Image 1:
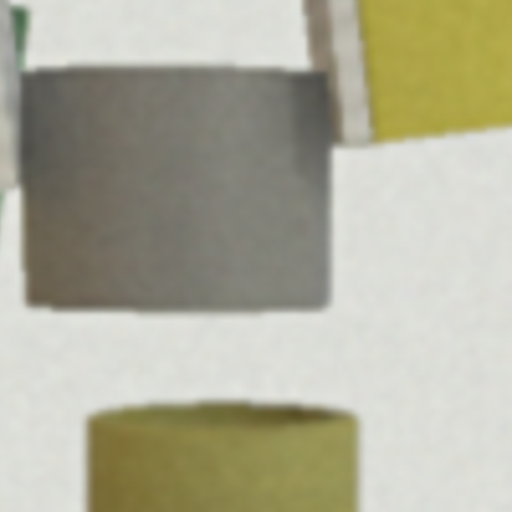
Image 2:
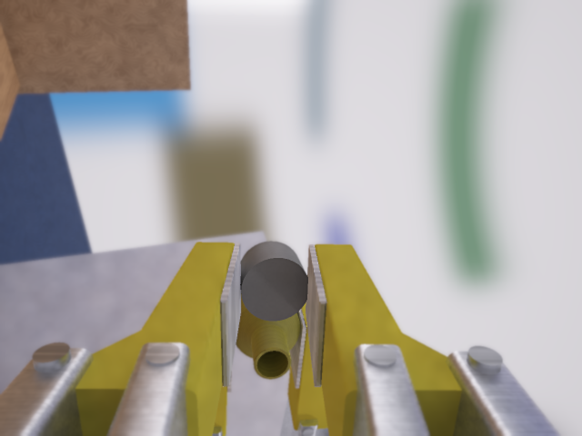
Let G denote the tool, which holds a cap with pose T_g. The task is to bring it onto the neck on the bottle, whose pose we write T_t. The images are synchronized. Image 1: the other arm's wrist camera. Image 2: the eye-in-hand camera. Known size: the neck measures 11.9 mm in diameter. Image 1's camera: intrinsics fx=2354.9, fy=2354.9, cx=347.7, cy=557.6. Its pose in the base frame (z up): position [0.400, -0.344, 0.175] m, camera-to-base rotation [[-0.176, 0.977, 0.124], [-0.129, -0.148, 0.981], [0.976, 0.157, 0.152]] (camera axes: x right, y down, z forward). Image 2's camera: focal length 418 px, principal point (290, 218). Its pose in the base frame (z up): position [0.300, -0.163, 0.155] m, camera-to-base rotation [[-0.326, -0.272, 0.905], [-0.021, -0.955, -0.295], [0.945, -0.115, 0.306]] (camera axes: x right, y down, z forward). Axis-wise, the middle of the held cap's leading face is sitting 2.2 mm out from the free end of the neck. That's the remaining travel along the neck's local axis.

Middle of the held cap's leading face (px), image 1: (177, 308)
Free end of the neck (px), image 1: (223, 414)
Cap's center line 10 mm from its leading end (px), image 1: (177, 128)
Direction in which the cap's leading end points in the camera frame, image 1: [-0.01, 0.99, 0.14]
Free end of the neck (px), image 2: (272, 364)
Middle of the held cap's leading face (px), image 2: (270, 269)
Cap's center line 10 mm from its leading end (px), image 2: (274, 285)
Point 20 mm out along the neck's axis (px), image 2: (281, 412)
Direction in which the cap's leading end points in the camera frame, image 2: [-0.16, -0.28, 0.95]
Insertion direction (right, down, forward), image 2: [-0.15, -0.31, 0.94]
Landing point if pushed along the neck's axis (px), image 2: (269, 266)
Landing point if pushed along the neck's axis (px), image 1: (178, 347)
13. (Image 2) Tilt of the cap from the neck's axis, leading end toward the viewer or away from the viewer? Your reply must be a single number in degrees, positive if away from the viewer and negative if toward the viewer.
2
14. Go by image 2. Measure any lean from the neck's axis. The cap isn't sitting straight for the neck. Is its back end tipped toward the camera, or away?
Toward
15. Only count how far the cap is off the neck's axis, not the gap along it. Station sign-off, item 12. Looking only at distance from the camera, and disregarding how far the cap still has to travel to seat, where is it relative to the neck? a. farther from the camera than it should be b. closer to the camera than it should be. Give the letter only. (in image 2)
b
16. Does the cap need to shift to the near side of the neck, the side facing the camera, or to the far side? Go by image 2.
far
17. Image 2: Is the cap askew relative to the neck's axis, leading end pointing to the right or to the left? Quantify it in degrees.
1° left
